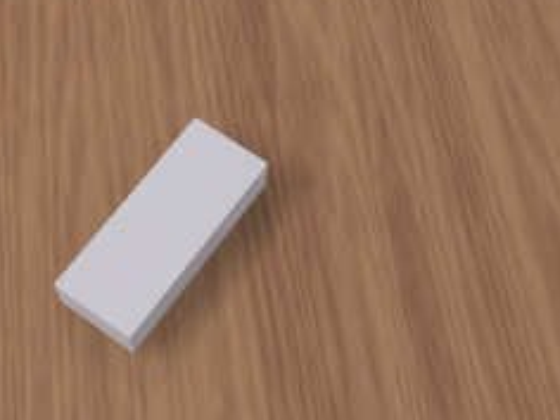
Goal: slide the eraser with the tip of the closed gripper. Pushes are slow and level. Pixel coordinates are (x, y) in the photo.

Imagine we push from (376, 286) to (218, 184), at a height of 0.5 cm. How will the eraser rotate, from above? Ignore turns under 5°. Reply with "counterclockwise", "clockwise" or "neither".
counterclockwise
